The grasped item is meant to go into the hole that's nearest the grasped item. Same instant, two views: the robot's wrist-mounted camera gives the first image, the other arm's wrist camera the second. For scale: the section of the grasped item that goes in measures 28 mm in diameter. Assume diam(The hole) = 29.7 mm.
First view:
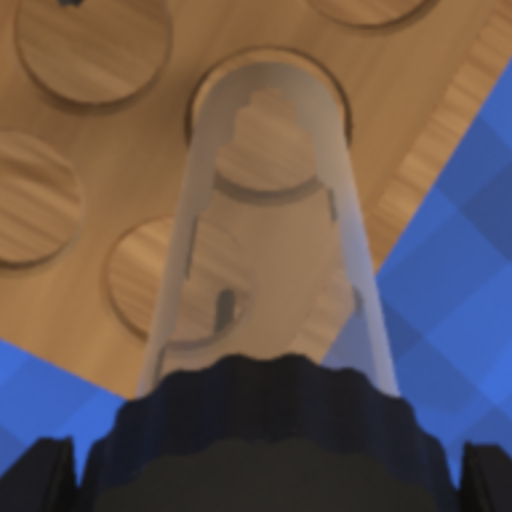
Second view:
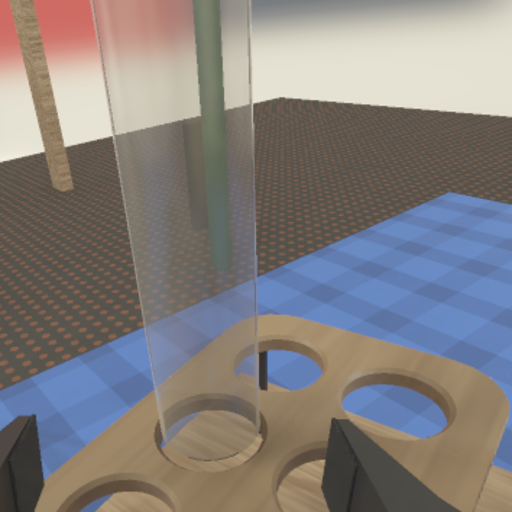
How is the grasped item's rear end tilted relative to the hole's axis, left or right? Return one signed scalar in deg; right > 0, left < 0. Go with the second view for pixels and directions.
-0.2

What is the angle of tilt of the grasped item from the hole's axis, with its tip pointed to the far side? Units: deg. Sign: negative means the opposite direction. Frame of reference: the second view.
0.0
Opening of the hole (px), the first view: (268, 127)
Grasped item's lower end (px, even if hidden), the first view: (268, 131)
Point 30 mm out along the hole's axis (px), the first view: (267, 179)
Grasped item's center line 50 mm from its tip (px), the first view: (268, 229)
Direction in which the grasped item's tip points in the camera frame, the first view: [-0.01, -0.41, 0.91]
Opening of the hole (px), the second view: (210, 429)
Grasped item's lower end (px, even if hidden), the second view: (210, 426)
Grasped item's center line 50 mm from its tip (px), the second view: (195, 266)
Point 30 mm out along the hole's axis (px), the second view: (202, 340)
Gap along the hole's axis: 0.2 mm
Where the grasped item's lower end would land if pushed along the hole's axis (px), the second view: (210, 427)
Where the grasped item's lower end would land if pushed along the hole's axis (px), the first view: (268, 131)
